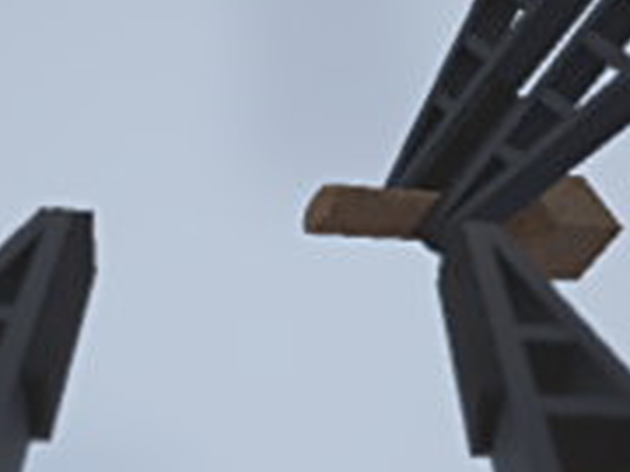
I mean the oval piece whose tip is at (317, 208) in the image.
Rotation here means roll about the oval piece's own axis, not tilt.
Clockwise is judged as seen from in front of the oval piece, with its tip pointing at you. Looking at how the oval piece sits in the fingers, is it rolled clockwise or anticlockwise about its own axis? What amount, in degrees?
14° clockwise

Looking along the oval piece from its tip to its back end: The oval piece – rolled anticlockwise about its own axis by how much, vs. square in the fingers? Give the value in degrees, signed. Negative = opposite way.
-14

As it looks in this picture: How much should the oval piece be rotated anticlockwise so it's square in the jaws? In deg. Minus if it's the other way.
14

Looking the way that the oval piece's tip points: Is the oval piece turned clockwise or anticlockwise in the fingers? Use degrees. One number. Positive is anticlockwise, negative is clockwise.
14
